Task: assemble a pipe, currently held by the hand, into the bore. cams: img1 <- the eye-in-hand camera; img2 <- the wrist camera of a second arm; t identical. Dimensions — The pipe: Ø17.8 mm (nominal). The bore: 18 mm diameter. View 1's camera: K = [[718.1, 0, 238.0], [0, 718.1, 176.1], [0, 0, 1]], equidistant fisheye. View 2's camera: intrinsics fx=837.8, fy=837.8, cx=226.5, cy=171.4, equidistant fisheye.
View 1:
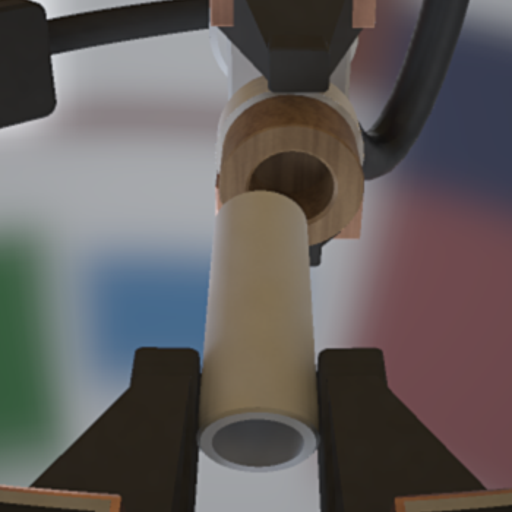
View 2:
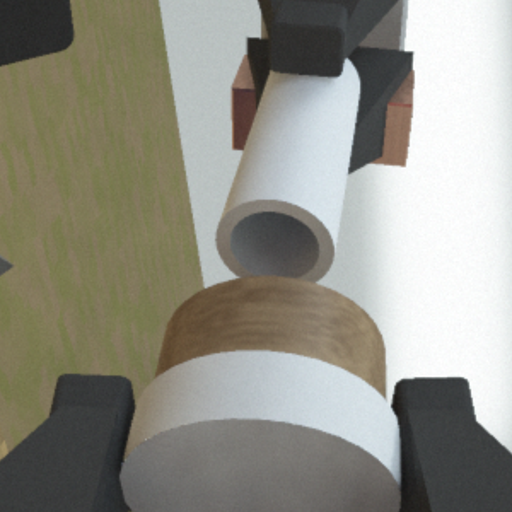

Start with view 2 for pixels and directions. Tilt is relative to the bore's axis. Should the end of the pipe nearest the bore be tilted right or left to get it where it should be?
right

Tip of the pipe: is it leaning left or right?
Left.

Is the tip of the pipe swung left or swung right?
It's swung left.

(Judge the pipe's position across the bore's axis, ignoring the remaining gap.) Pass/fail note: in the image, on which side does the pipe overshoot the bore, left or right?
Left

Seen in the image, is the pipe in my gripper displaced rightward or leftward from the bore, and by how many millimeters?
Leftward, 1.5 mm

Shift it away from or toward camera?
Away

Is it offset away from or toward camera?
Toward

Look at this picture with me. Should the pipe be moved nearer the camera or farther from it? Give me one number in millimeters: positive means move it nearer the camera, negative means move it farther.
-6.4 mm
